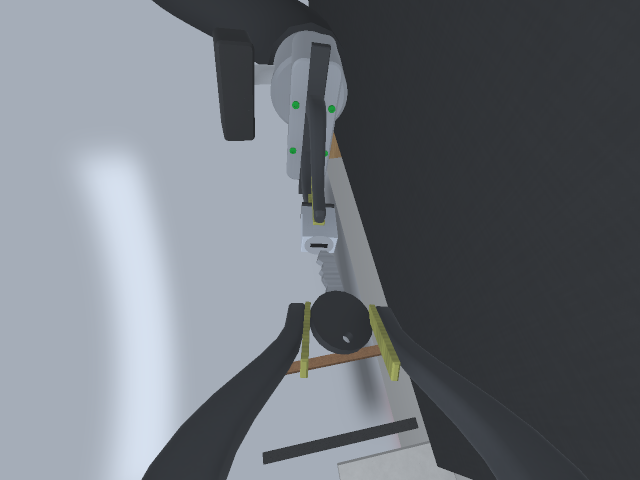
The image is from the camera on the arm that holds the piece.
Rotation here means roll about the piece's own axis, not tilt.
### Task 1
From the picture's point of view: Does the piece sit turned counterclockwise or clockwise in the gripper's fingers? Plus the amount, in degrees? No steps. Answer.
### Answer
15.7° clockwise

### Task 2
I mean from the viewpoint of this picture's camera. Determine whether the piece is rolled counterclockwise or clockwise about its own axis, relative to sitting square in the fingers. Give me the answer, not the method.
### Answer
Clockwise

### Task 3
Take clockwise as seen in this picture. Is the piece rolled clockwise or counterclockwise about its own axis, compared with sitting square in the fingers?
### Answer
Clockwise
